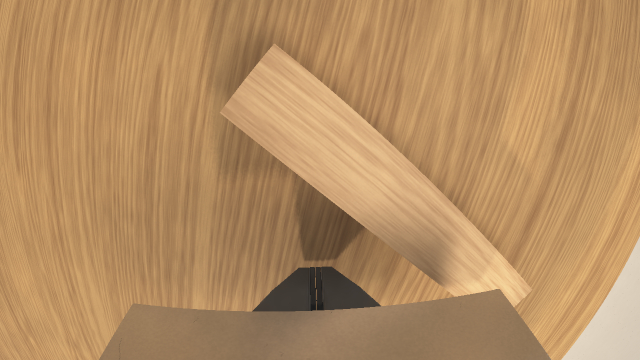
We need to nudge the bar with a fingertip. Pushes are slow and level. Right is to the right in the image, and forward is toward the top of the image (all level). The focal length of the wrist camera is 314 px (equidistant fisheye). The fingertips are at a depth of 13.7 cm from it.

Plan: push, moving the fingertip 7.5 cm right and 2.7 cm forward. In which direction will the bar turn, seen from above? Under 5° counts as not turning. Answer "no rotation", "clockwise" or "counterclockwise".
counterclockwise
